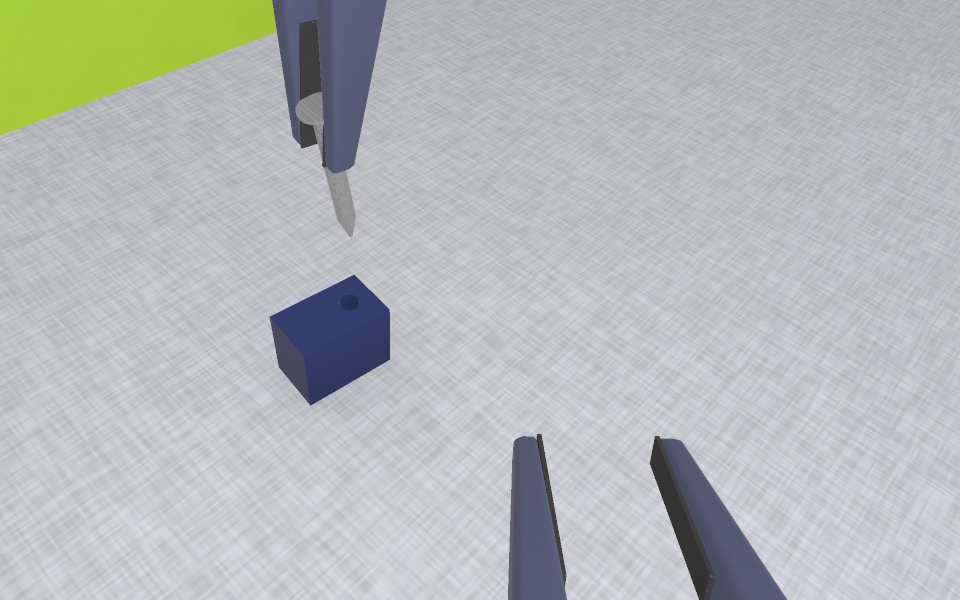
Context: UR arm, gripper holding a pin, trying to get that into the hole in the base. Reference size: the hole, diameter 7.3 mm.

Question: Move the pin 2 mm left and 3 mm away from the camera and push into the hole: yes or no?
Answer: No. Tilt the pin's back end 7 degrees right and 3 degrees away from the camera, pivoting on its lower end. Then make that move, and slide it straight in.
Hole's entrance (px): (349, 302)
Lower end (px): (351, 236)
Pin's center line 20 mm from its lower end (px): (339, 187)
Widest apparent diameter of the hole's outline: 21 px
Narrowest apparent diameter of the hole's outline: 15 px
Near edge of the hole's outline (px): (349, 310)
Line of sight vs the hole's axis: 43 degrees
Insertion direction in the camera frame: [-0.07, 0.69, 0.72]
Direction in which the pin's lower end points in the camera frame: [0.05, 0.64, 0.77]
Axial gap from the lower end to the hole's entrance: 33 mm
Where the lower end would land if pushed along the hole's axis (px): (355, 308)
